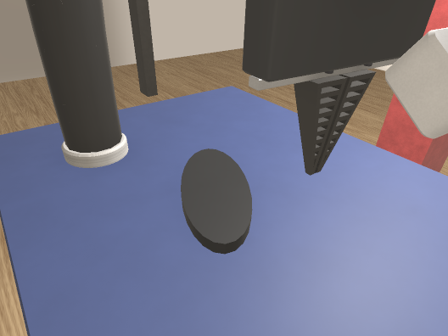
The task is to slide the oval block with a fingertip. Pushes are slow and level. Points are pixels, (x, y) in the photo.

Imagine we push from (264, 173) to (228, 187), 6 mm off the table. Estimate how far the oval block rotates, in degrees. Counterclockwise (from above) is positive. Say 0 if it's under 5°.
0
